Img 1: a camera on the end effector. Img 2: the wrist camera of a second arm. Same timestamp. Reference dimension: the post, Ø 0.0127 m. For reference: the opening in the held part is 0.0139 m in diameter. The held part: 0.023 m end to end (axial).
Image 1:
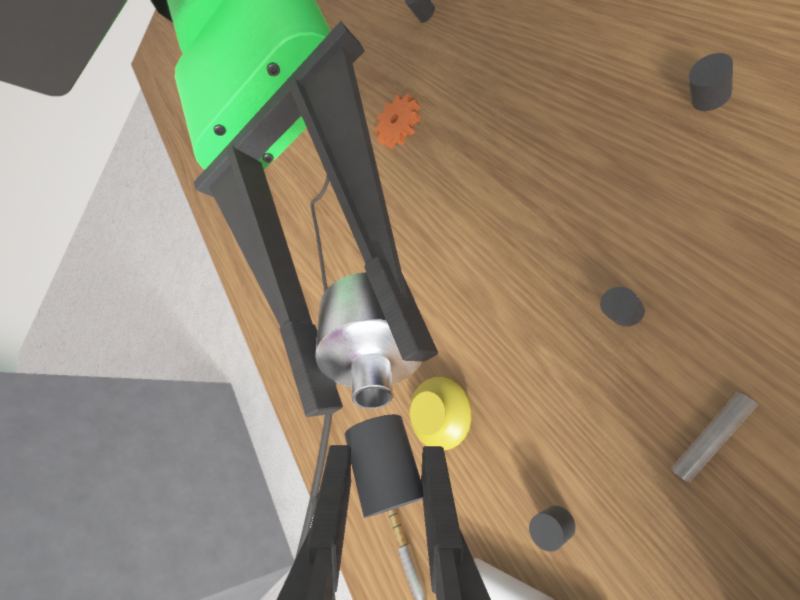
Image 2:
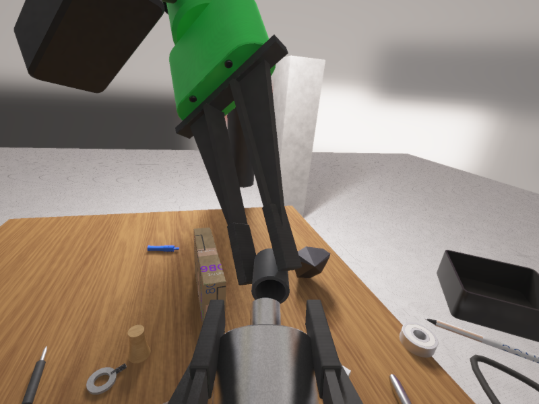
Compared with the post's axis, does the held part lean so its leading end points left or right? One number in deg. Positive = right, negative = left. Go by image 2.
-1
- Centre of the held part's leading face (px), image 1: [373, 425]
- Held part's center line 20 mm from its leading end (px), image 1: [392, 497]
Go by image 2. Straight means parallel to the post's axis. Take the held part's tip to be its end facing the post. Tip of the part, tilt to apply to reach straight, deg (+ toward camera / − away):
-21°
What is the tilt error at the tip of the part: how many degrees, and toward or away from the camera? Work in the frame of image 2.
21° toward the camera
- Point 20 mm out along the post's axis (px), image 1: [376, 462]
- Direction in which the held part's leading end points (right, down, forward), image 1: [-0.29, -0.84, 0.47]
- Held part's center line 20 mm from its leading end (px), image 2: [270, 265]
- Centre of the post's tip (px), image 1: [372, 398]
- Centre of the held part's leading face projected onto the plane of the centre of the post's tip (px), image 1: [372, 404]
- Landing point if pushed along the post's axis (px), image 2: [270, 307]
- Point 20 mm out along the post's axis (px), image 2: [265, 264]
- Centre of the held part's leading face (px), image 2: [270, 291]
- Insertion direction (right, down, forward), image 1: [-0.08, -0.69, 0.72]
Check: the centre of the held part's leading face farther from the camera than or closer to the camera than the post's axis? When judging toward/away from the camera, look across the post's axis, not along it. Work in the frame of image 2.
Farther
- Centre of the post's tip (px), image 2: [265, 304]
